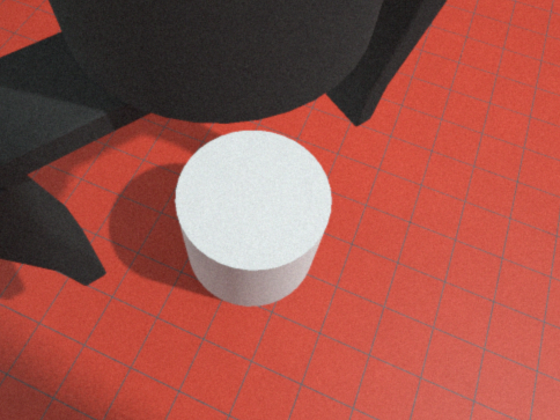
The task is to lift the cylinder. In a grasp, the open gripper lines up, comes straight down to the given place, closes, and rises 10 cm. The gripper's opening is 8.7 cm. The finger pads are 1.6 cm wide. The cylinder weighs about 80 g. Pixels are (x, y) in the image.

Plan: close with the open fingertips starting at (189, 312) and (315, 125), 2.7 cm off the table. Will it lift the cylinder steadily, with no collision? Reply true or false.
true
